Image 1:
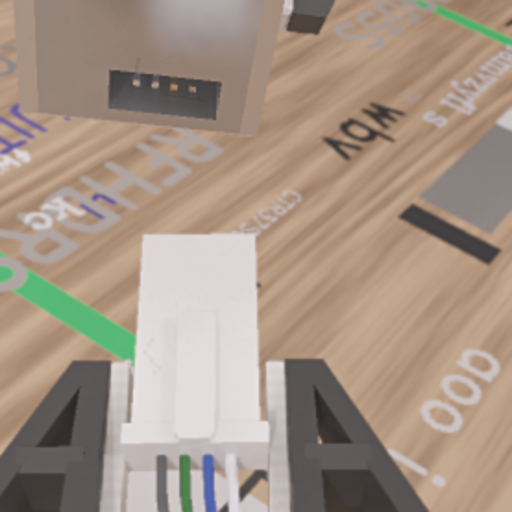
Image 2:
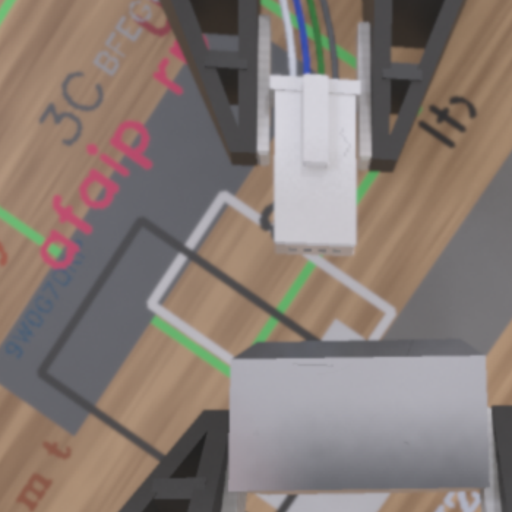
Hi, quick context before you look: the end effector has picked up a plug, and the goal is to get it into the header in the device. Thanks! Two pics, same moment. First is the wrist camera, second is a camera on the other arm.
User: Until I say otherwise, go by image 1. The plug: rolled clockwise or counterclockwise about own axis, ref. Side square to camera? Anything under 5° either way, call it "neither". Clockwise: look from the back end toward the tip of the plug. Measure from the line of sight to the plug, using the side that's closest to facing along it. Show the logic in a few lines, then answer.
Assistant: Across its tip, its midline runs from (145, 247) to (254, 247)
Square to the camera, that would run from (145, 245) to (254, 248)
So it's rolled about 3° counterclockwise
Answer: neither
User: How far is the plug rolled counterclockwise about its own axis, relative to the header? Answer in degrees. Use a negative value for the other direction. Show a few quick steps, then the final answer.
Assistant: Across its tip, its midline runs from (145, 247) to (254, 247)
Matched to the header, that would run from (145, 242) to (254, 252)
So it's rolled about 8° counterclockwise
Answer: +8
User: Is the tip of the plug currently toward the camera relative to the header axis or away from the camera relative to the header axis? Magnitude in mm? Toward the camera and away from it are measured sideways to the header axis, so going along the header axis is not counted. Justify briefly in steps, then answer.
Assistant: Image 1: tip at (200, 247), header at (164, 95)
Image 2: tip at (314, 250), header at (346, 366)
Let g be the gap along the axis, d the offset away from image 1's camera, and s the offset to the right in image 1
s ≈ 4.3 mm
In image 1 it looks 14.4 mm out along the axis: 0.65 g + 0.76 d - 0.02 s = 14.4
In image 2 it looks 15.9 mm out along the axis: 0.98 g - 0.18 d = 15.9
Solving: g = 17.0 mm, d = 4.5 mm
Answer: Away, 4.5 mm
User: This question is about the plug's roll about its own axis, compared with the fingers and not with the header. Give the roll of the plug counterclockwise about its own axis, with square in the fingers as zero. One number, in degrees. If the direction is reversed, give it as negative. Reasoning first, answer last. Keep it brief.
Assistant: Across its tip, its midline runs from (145, 247) to (254, 247)
Square in the fingers, that would run from (145, 247) to (254, 247)
So it's rolled about 0°
Answer: 0
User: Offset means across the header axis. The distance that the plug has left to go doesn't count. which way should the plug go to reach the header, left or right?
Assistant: left
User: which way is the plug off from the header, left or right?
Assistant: right
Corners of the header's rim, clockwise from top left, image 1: (109, 69), (222, 82), (216, 120), (107, 108)
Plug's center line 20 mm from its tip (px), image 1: (196, 418)
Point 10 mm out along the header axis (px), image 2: (346, 290)
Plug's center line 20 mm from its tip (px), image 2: (314, 113)
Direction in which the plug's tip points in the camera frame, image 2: [0.02, 0.99, -0.14]
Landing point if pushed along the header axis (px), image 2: (314, 372)
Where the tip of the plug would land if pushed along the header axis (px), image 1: (202, 130)
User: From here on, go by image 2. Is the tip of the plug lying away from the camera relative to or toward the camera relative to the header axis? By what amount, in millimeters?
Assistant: Away, 4.7 mm
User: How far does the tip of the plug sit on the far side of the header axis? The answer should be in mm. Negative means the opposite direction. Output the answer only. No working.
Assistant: +4.7
